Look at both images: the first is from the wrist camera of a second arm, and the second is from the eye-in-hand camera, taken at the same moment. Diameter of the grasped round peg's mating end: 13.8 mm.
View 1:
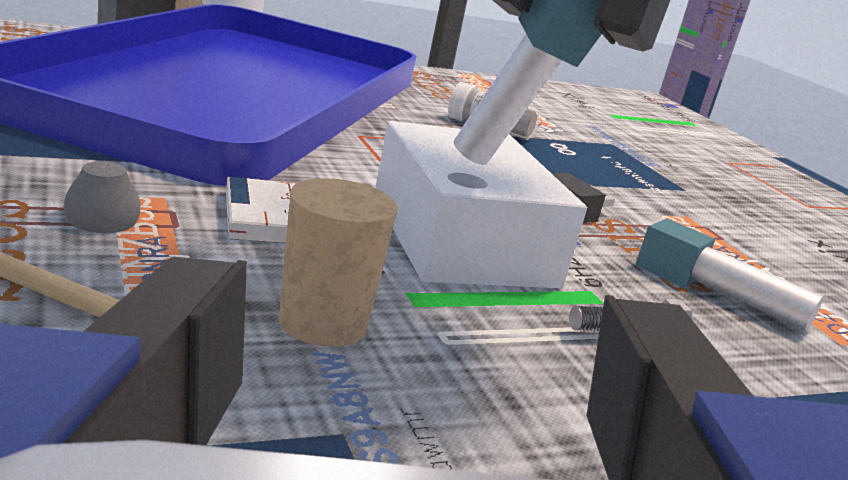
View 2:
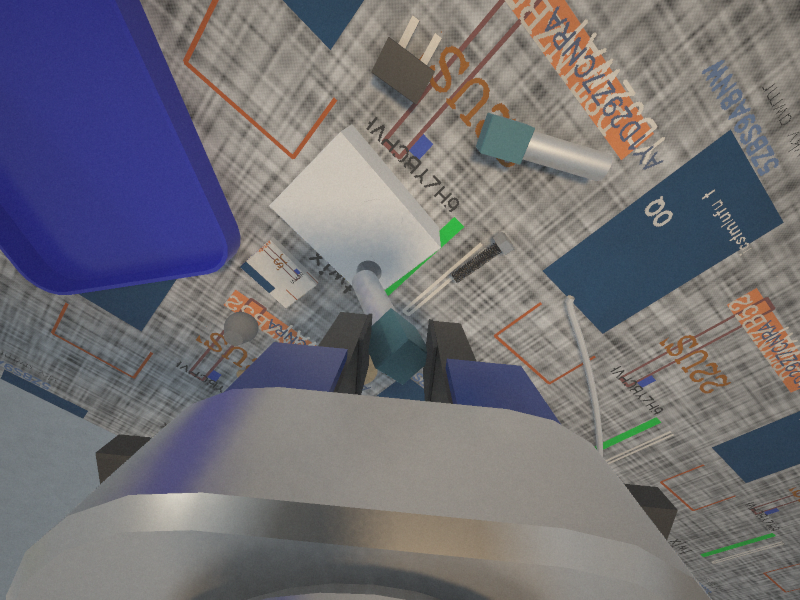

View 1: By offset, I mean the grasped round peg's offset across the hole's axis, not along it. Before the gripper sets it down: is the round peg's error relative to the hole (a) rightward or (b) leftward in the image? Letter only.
b

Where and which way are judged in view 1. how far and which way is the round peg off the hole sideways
1.1 mm left

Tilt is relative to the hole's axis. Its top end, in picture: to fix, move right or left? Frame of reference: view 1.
left

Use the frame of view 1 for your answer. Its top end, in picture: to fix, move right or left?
left

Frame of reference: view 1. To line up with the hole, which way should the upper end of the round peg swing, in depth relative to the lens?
Away from the lens
